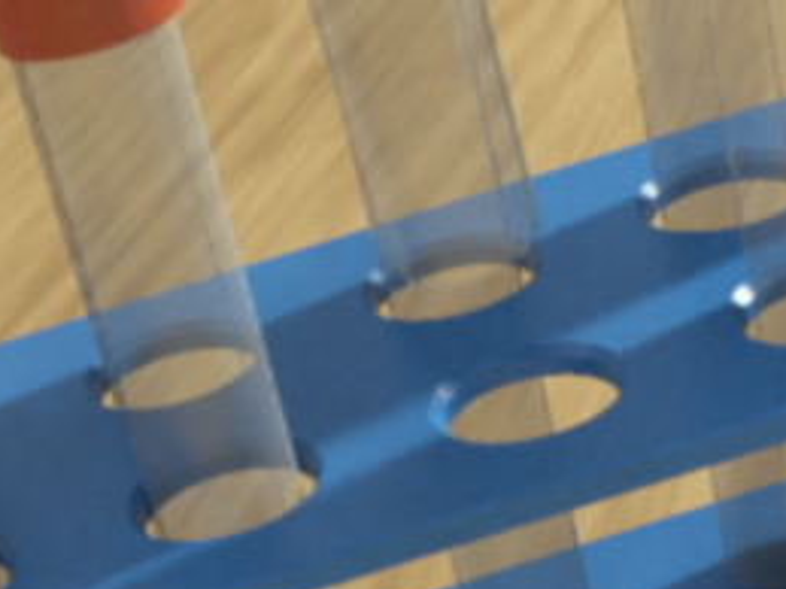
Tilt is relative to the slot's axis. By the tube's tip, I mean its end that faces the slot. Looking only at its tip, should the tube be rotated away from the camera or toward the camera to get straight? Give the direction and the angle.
Toward the camera, 9.8°

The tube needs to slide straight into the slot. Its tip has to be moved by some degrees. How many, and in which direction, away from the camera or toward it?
9.8 degrees, toward the camera.

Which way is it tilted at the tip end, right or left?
right

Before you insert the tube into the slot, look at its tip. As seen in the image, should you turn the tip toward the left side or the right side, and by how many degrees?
The left side, 2.2 degrees

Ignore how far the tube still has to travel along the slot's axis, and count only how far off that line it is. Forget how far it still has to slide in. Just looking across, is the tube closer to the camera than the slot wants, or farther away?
closer

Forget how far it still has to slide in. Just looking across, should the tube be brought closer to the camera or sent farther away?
farther away

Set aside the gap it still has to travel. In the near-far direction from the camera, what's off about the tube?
It's too near the camera.

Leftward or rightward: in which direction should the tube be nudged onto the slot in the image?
Rightward
